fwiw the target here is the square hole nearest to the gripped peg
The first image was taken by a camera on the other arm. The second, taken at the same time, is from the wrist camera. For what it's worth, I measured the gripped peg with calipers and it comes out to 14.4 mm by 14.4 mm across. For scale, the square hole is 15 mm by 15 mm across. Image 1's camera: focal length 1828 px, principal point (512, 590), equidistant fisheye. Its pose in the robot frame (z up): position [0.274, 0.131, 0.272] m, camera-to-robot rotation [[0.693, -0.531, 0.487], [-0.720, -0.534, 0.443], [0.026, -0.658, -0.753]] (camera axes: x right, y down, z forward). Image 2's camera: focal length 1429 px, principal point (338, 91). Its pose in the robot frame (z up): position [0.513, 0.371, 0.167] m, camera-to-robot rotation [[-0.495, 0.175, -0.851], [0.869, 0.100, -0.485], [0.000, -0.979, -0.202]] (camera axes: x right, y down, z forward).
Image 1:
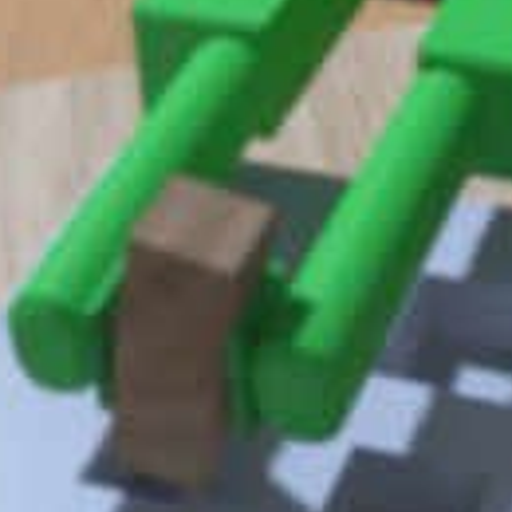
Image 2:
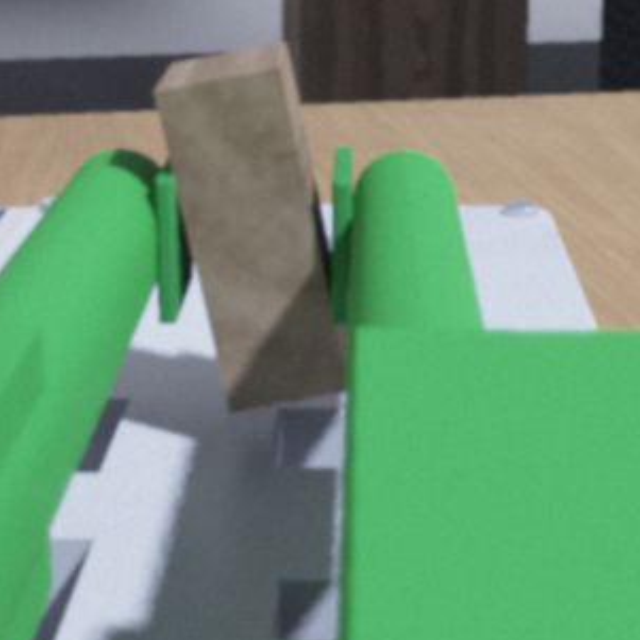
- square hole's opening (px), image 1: (148, 454)
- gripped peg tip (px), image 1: (174, 442)
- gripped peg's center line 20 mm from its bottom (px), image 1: (187, 338)
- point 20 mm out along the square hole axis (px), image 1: (132, 348)
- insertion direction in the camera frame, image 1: [-0.03, 0.66, 0.75]
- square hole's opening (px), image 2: (340, 436)
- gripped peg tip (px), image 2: (292, 378)
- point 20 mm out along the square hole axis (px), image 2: (340, 279)
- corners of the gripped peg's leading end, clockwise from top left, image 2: (240, 364), (351, 344), (350, 392), (229, 414)
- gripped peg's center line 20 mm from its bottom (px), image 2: (258, 224)
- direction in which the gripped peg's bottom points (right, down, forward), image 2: [0.20, 0.96, 0.21]
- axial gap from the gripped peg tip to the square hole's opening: 6.4 mm
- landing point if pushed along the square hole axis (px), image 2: (293, 426)
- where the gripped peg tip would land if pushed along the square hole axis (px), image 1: (179, 474)
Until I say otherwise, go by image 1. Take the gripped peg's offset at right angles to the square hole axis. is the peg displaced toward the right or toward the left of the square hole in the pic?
toward the right
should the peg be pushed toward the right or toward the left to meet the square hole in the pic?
toward the left
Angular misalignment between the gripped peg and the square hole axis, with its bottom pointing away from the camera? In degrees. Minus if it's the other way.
5
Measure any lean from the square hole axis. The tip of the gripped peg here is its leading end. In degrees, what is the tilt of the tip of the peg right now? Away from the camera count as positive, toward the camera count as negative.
+5°
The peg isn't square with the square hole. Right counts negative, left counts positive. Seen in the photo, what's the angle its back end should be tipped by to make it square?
11°
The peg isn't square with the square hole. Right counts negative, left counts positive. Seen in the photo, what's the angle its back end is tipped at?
-11°
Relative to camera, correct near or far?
Far
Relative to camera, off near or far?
Near
